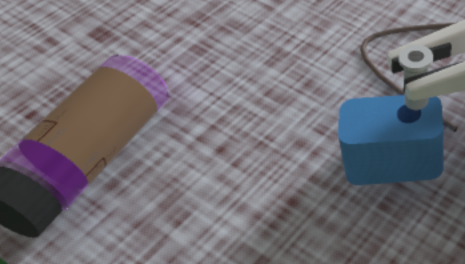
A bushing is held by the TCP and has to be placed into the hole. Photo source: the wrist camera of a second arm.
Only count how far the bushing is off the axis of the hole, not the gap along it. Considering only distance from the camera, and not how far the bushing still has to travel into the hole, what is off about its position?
It is too far from the camera

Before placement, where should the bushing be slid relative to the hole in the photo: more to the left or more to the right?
It should be slid more to the left.

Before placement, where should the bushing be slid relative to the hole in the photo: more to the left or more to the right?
It should be slid more to the left.

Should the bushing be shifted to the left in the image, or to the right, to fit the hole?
It should be shifted to the left.
